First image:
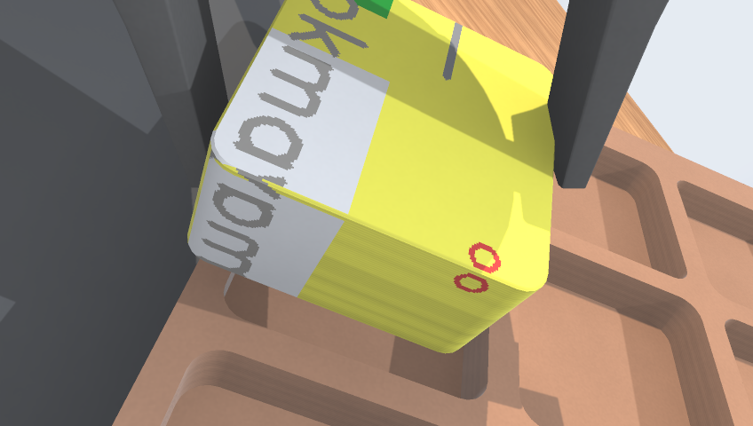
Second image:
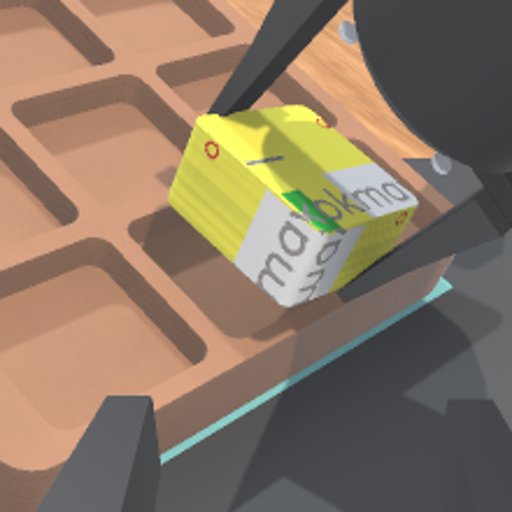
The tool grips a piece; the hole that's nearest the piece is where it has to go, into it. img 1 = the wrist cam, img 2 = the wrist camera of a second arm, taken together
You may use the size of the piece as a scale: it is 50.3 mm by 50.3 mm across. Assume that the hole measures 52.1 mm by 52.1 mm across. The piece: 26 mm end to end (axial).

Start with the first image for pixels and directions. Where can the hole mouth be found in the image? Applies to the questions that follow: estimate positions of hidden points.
(377, 256)
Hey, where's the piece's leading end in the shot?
(360, 194)
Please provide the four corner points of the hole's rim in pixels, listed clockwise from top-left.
(292, 139), (492, 220), (487, 408), (214, 308)
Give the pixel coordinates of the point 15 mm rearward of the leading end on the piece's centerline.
(389, 147)
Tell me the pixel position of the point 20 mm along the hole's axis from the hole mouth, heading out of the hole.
(415, 190)
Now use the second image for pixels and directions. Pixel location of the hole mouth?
(239, 254)
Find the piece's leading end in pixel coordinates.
(276, 236)
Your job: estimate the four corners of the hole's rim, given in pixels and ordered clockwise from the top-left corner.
(119, 225), (244, 177), (350, 281), (233, 344)
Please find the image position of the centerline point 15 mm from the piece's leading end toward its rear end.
(297, 194)
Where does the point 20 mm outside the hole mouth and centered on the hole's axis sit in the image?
(256, 205)
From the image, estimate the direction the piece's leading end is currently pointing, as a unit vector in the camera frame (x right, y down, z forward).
[-0.41, 0.67, 0.62]
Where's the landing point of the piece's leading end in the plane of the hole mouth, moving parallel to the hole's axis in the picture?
(262, 272)
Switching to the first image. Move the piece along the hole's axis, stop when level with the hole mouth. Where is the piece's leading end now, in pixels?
(334, 246)
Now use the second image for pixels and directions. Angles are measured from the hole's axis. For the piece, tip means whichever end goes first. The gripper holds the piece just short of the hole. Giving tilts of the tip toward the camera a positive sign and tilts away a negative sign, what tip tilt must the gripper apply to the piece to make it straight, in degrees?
-10°
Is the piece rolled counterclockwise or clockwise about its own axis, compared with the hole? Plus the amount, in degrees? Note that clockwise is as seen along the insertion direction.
Counterclockwise, 1°
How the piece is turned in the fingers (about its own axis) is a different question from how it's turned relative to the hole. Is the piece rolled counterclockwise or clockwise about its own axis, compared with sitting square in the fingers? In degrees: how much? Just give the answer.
Clockwise, 13°
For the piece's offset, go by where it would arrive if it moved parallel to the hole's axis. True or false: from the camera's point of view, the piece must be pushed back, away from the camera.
True
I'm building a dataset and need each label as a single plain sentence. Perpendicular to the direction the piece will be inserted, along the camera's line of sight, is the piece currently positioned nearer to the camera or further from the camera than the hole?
It is positioned nearer to the camera.
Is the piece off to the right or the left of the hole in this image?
The right
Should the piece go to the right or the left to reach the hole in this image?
The left
